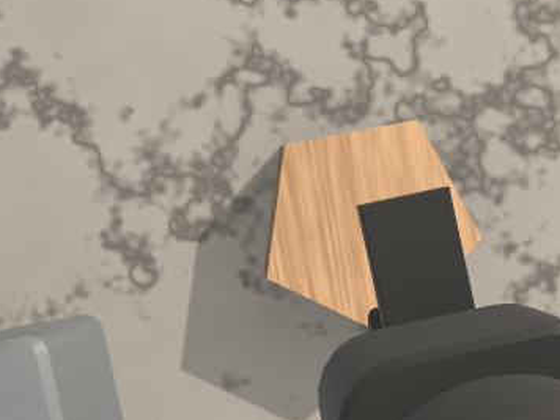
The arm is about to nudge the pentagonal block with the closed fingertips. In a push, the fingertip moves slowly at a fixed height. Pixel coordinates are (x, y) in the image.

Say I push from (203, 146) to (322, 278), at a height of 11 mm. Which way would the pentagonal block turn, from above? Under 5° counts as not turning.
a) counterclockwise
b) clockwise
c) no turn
a
